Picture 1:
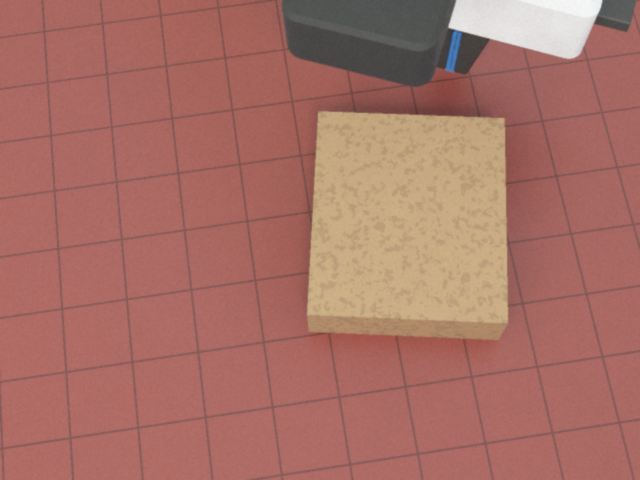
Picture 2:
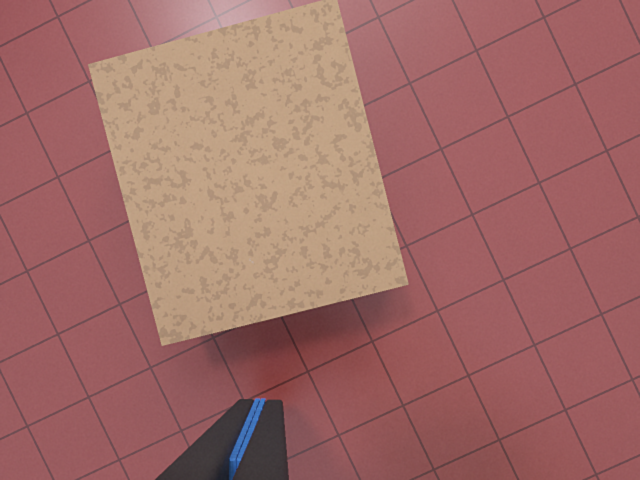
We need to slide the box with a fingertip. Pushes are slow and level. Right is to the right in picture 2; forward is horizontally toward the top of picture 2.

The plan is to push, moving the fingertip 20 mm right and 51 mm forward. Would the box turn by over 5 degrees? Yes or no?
Yes

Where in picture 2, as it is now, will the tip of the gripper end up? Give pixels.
(322, 263)

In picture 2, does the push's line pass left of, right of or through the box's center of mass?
Right of it

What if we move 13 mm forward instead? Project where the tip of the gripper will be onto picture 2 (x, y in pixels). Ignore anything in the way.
(260, 381)

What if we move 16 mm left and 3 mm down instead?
(212, 417)
